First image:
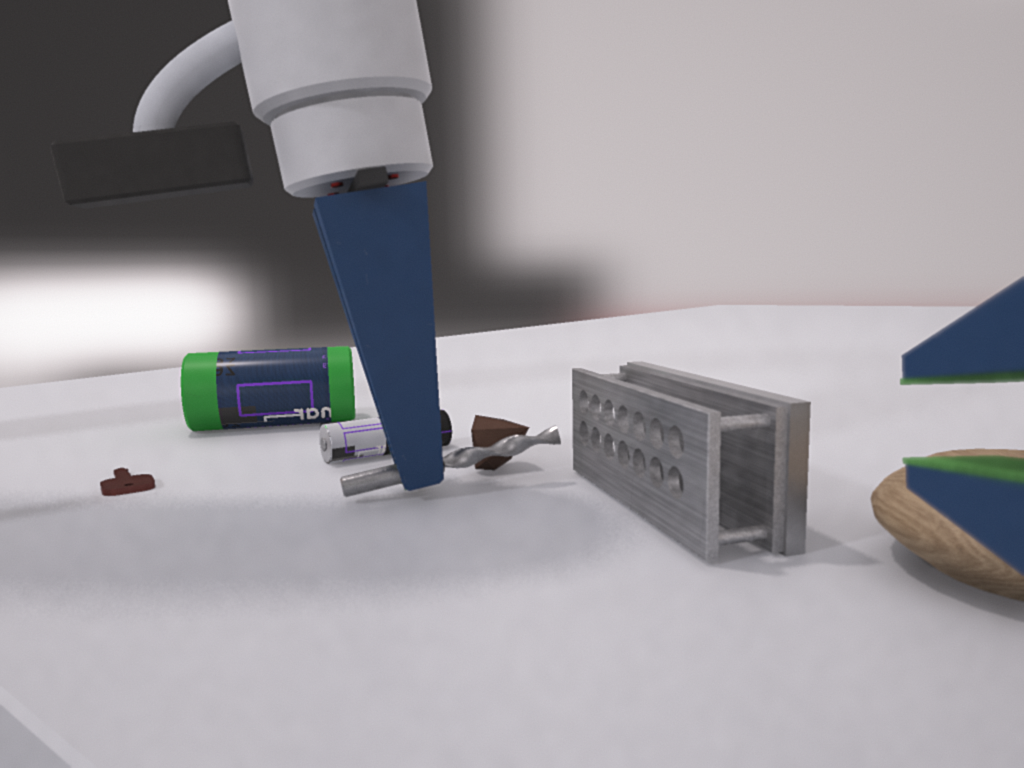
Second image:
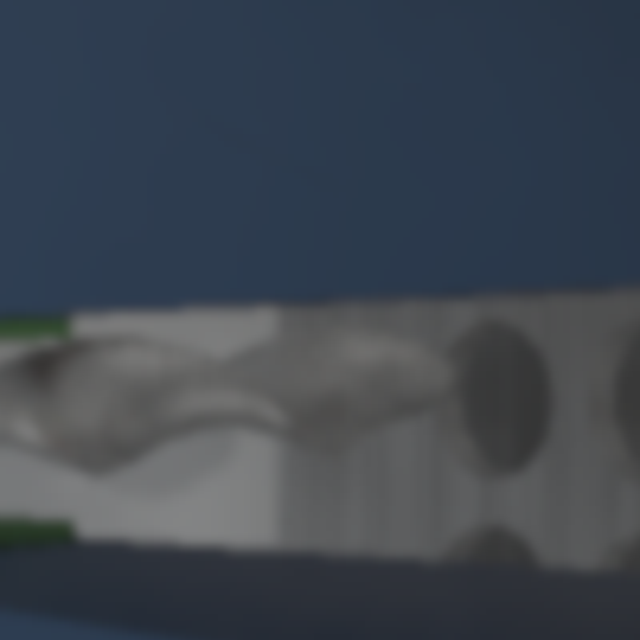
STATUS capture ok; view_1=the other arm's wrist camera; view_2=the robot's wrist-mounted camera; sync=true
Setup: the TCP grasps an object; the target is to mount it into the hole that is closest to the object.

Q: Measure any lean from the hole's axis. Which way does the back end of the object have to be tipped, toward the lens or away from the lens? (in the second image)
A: Toward the lens
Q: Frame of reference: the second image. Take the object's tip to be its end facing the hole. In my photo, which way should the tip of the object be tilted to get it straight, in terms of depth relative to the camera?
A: Away from the camera
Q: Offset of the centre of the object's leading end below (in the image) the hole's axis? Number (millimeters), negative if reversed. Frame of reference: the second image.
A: -1.4
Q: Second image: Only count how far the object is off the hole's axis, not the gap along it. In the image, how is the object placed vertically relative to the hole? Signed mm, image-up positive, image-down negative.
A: +1.4 mm
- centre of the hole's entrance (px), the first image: (584, 433)
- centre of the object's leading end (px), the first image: (558, 434)
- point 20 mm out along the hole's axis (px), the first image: (543, 436)
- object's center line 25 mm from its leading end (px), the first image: (507, 447)
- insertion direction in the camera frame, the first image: [0.96, -0.06, 0.27]
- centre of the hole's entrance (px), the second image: (492, 400)
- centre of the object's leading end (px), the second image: (411, 388)
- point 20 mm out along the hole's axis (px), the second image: (355, 412)
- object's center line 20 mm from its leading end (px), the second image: (226, 399)
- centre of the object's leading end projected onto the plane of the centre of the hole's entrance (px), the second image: (492, 381)
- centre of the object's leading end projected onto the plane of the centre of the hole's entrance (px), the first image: (582, 432)
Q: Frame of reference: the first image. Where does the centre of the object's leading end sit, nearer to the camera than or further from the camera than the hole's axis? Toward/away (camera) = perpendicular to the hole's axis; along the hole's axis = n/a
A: further
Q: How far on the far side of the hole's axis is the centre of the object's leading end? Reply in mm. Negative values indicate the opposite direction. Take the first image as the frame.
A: 1.3
